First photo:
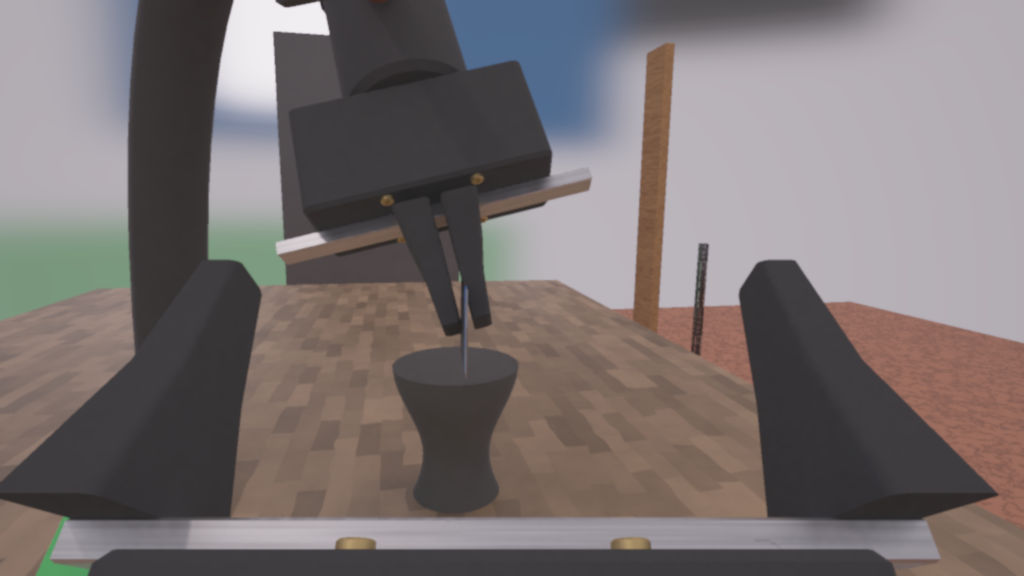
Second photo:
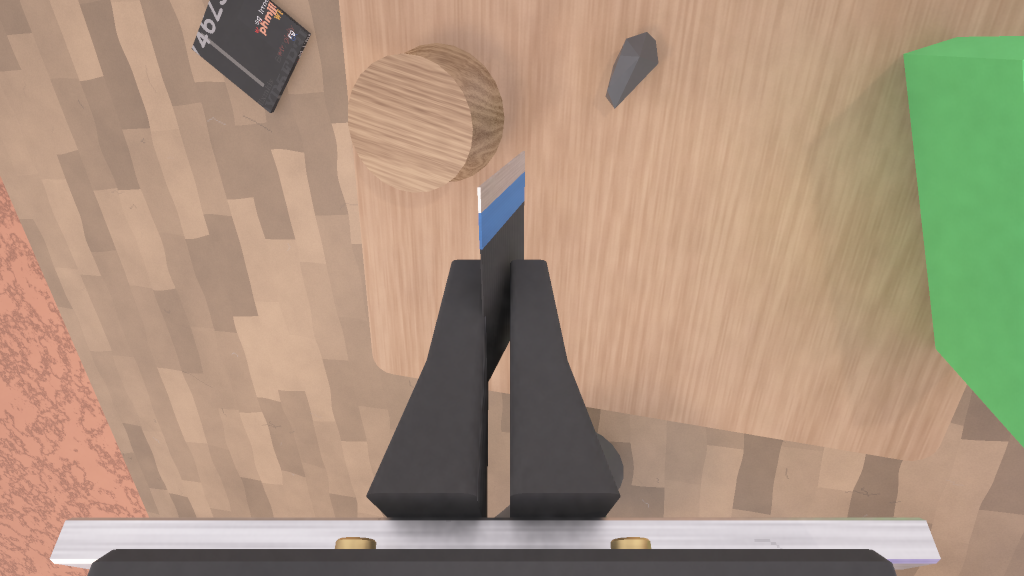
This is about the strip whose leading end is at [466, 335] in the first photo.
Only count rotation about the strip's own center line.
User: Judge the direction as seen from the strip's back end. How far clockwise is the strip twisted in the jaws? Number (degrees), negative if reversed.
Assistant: -15

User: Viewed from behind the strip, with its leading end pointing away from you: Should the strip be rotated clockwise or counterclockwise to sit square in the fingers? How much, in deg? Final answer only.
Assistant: Clockwise, 15 deg
